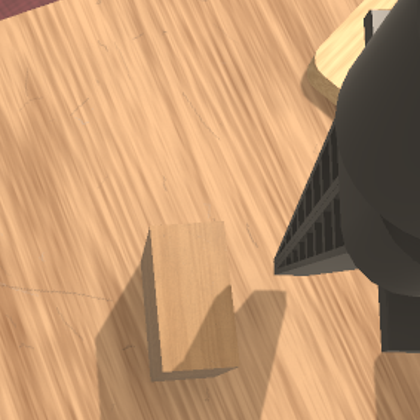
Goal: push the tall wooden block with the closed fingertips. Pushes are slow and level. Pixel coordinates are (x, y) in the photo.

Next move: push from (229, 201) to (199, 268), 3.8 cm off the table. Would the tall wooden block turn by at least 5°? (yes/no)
no
